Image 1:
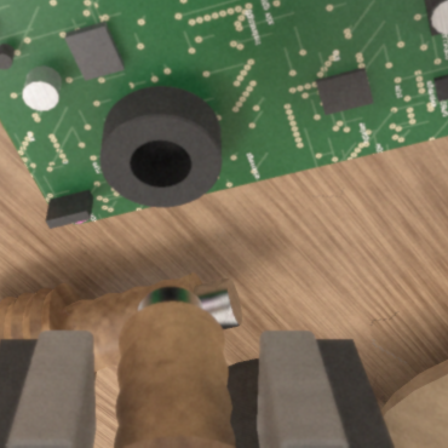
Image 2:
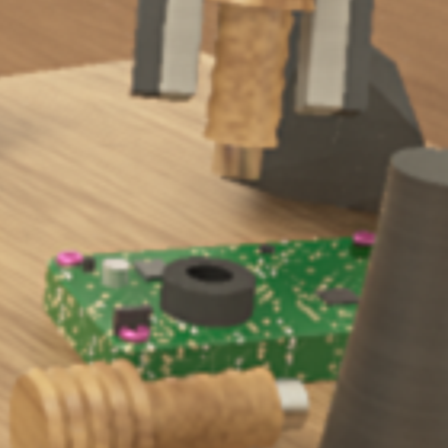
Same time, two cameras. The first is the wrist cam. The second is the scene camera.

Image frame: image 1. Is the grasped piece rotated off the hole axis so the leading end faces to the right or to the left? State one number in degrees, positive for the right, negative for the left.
-2
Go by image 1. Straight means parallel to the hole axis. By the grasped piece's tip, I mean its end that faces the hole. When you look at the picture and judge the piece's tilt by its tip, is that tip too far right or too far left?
The tip is too far left.
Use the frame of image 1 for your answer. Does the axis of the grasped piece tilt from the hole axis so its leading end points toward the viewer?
No
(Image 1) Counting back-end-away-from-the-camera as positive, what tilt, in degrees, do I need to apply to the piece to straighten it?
10 degrees
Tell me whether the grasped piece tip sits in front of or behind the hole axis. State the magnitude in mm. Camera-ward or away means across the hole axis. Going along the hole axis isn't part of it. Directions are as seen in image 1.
Behind, 8 mm
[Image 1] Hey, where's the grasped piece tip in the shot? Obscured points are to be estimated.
(170, 311)
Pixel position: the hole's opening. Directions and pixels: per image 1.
(160, 164)
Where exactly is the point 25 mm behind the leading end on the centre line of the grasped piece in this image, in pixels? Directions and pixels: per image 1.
(174, 425)
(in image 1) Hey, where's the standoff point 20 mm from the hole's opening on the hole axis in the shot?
(157, 242)
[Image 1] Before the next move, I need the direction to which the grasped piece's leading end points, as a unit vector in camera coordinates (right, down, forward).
[-0.02, -0.50, 0.86]
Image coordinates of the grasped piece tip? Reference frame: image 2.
(235, 174)
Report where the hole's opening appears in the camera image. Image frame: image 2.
(209, 273)
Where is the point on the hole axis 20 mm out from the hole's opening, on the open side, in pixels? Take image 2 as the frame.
(218, 193)
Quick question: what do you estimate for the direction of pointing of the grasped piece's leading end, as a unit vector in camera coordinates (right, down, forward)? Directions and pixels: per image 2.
[-0.12, 0.98, 0.13]
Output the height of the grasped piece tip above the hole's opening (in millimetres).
28 mm
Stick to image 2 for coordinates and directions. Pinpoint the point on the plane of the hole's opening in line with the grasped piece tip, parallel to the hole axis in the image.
(222, 287)
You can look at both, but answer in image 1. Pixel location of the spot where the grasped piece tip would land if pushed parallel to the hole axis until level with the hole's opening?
(173, 197)
